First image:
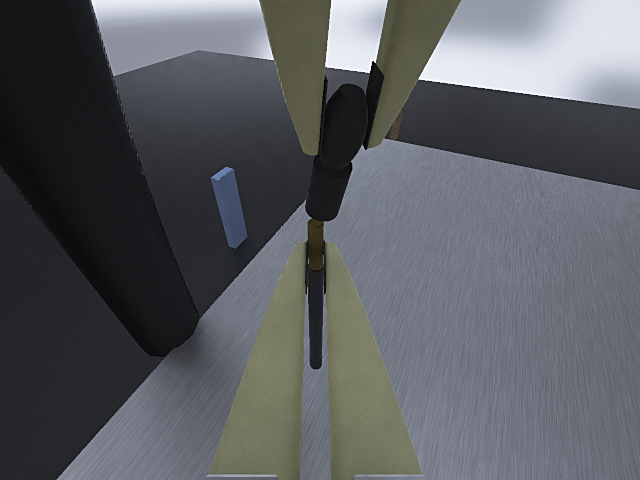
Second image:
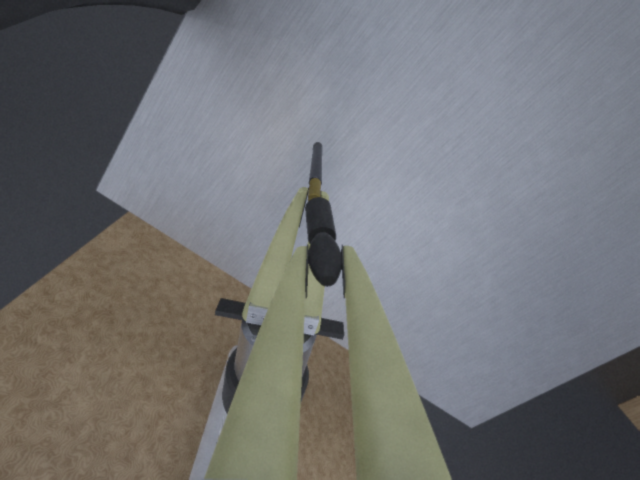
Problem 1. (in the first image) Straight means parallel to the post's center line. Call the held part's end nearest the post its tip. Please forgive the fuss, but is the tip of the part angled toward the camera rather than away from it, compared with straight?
No

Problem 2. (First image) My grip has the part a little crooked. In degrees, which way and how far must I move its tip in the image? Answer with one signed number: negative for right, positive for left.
-9°

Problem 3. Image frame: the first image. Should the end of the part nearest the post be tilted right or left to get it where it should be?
right

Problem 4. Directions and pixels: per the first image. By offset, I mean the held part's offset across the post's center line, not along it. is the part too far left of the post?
no

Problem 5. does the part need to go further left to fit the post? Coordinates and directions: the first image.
yes
